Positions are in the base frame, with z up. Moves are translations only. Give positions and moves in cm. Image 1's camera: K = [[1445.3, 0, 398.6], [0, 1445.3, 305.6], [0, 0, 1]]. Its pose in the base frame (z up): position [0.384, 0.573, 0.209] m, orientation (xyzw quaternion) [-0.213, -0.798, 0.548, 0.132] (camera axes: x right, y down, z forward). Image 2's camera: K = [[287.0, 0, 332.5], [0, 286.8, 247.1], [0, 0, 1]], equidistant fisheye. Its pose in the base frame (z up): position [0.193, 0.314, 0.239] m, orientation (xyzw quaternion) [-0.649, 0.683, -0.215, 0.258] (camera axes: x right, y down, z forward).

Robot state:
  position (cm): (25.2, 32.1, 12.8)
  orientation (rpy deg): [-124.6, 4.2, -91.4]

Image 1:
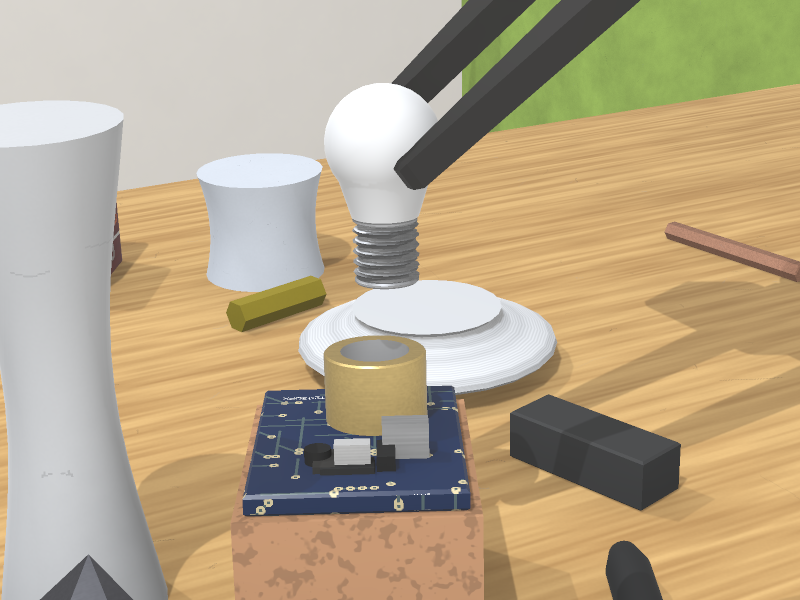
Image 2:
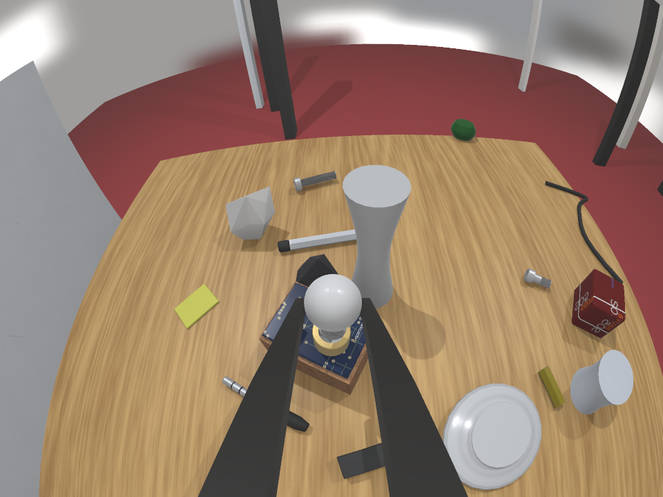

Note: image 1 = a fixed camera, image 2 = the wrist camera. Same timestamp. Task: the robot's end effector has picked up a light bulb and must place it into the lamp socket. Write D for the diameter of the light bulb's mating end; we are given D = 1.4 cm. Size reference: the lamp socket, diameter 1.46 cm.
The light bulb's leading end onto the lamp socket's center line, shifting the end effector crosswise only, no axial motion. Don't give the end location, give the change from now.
(0.4, 0.1, 0.0)
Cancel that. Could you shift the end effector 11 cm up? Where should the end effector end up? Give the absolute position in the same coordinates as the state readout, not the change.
(25.2, 32.1, 23.8)
